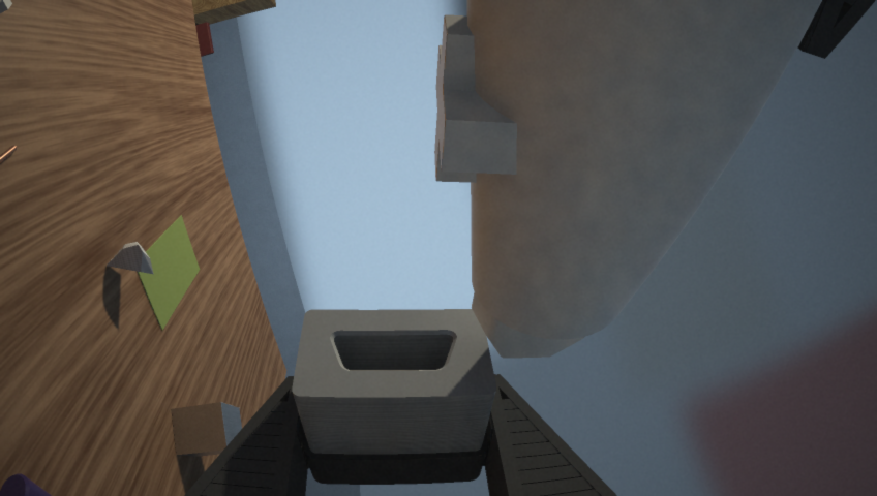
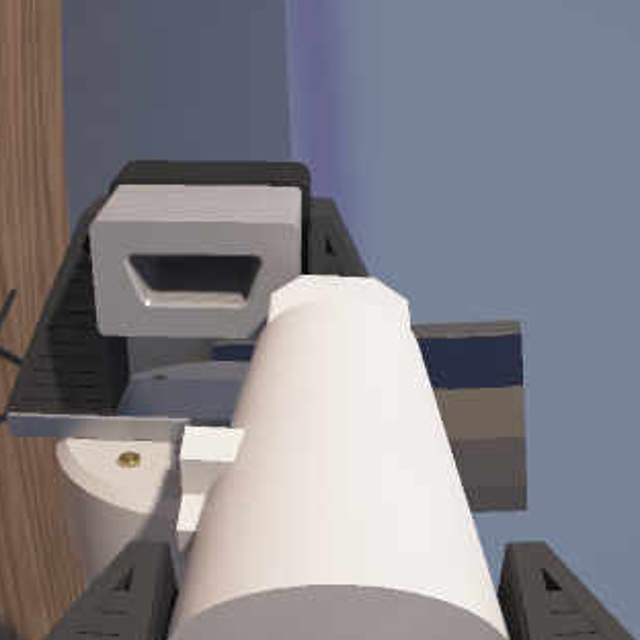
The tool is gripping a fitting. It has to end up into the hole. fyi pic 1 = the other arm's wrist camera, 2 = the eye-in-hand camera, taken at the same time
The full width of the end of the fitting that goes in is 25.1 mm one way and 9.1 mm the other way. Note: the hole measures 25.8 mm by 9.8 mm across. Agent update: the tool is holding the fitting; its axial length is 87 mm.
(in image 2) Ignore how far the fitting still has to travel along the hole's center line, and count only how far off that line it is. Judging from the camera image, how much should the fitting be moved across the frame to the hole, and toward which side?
27.6 mm toward the left
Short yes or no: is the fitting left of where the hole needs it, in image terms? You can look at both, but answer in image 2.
No
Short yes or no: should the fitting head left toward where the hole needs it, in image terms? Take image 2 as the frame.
Yes
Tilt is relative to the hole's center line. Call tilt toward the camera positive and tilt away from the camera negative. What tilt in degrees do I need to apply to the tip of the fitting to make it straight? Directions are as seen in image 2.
-10°
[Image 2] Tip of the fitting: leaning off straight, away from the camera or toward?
Toward
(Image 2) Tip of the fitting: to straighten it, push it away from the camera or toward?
Away
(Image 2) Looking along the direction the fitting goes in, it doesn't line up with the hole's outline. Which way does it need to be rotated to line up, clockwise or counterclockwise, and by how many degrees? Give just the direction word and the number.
counterclockwise 2
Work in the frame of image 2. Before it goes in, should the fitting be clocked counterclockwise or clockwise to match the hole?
counterclockwise
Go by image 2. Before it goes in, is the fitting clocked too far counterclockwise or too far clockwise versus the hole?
clockwise
